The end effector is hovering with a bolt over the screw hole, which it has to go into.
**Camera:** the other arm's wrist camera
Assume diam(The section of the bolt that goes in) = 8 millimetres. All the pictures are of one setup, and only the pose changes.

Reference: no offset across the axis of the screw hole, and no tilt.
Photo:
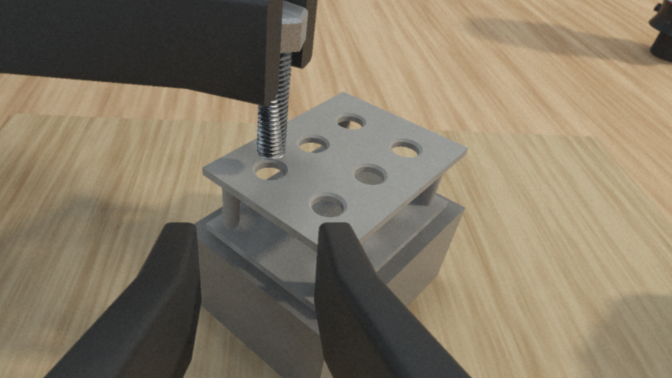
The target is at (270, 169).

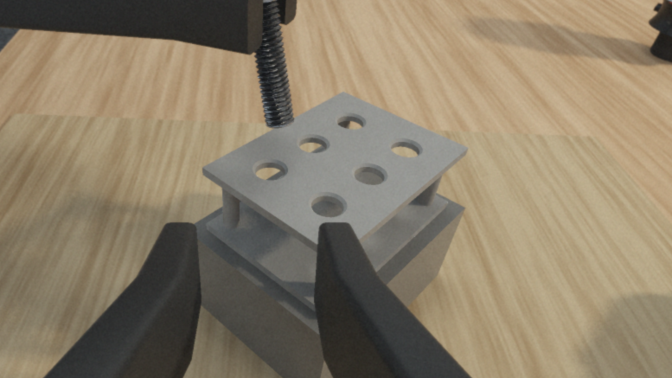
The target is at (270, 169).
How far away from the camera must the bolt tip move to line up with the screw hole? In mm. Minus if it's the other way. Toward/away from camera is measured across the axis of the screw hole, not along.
-3.3
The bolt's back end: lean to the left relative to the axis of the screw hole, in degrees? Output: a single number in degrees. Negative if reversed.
+11
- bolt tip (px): (280, 123)

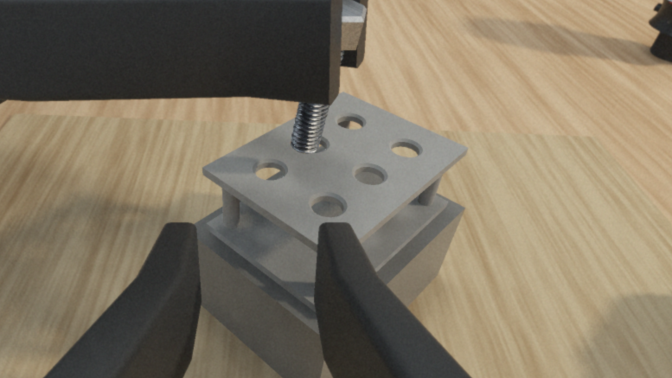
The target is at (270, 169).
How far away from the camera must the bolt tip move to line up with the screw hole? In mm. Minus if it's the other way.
-1.2
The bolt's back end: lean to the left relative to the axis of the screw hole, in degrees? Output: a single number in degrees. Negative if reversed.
-6
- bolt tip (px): (304, 145)

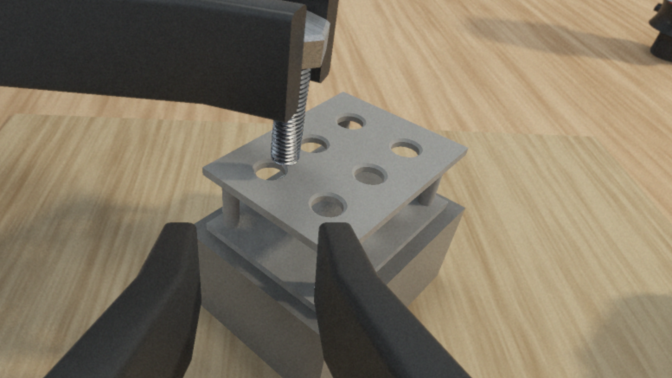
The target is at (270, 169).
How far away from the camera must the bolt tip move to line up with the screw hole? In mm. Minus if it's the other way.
+1.8
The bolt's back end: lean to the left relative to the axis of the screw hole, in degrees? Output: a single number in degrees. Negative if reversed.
-1
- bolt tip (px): (284, 156)

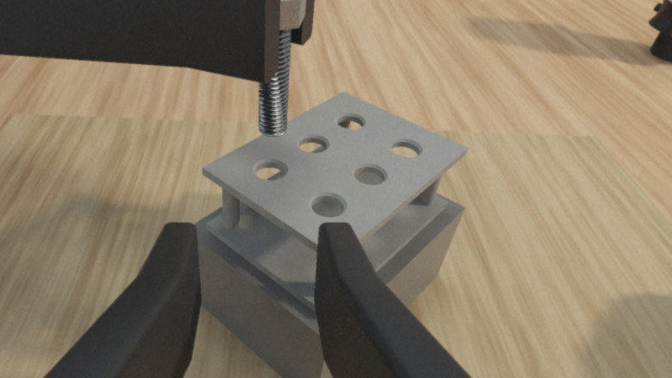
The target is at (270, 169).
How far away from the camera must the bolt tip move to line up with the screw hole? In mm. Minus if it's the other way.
-5.8
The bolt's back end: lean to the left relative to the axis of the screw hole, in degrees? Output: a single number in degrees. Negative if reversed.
+1
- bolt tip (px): (272, 129)

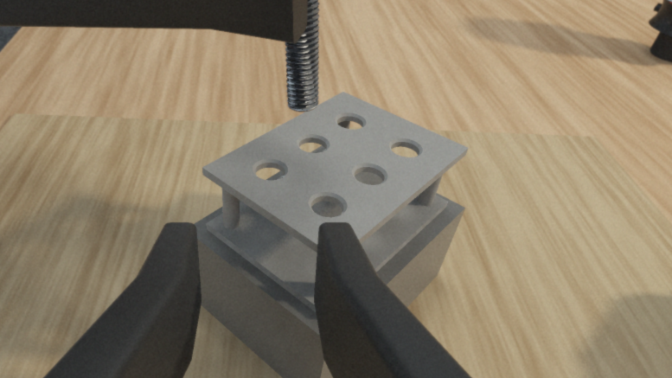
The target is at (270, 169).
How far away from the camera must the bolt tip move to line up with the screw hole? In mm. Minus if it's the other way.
+0.4
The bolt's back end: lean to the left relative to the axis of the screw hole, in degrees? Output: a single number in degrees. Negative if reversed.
+6
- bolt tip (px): (302, 105)

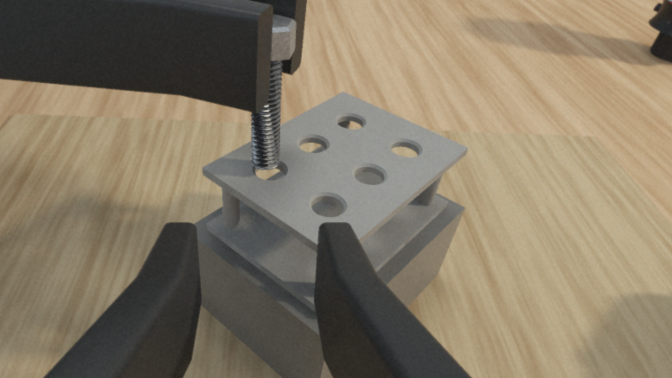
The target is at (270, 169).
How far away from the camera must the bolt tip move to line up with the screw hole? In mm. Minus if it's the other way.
+0.3
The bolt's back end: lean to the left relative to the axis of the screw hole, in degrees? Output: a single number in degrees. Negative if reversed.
+1
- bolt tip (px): (265, 163)

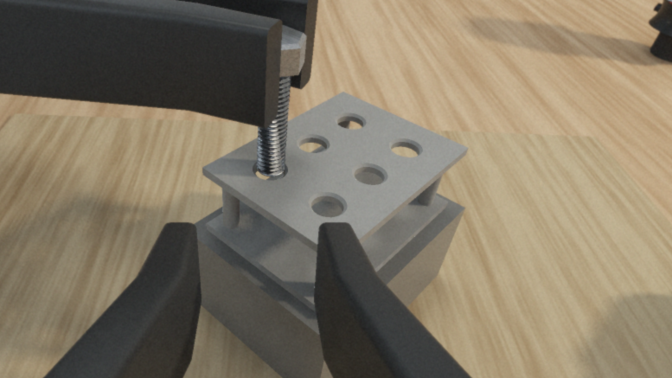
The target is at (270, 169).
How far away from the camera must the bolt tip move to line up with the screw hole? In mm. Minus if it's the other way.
0.0
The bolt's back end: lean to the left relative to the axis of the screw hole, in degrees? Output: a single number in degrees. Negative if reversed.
0
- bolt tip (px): (270, 168)
